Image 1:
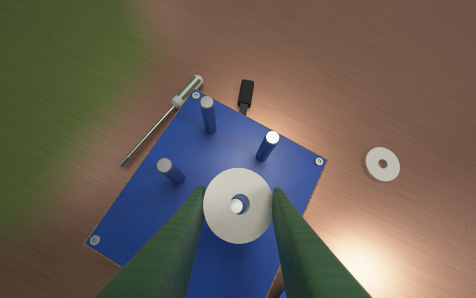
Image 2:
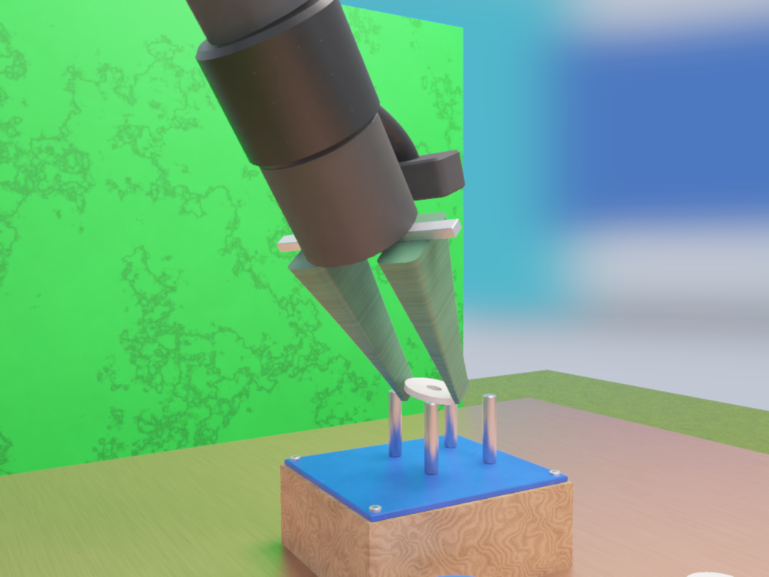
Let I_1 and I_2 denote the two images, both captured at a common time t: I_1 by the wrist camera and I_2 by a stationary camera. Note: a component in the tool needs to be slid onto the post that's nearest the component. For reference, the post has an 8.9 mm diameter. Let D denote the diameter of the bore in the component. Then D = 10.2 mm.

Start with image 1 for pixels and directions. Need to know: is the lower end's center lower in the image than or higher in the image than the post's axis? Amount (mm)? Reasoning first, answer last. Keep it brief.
Lower end at (237, 204), post at (235, 205)
Gap along the axis ≈ 5.2 mm
Pushed straight on, it lands at (237, 205)
Its miss has a component of 0.9 px toward the top of the picture
Scale that way ≈ 1.91 px/mm
Offset = 0.9 / 1.91 = 0.5 mm
So: higher, 0.5 mm

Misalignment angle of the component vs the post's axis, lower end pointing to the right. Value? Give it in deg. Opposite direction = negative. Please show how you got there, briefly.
Lower end at (237, 204)
10 mm back along its center line: (243, 203)
If it were straight, that would be at (239, 203)
The difference has a component of 4.7 px to the right
At about 2.11 px/mm, that's 4.7 / 2.11 = 2.2 mm
Its back end leans asin(2.2 / 10) = 13° that way, so its lower end points to the left
So: -13
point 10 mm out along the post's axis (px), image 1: (236, 204)
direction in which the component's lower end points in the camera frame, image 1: [-0.29, 0.26, 0.92]
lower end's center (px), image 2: (432, 394)
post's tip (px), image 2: (431, 402)
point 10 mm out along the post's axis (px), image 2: (431, 386)
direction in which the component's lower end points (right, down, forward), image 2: [-0.18, 0.97, 0.17]
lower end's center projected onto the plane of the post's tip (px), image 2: (432, 402)

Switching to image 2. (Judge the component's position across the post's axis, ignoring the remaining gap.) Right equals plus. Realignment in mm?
-1.1 mm

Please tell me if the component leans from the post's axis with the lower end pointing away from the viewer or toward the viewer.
away

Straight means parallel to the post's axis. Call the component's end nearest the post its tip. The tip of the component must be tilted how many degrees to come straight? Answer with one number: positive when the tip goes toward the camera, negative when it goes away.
+7°
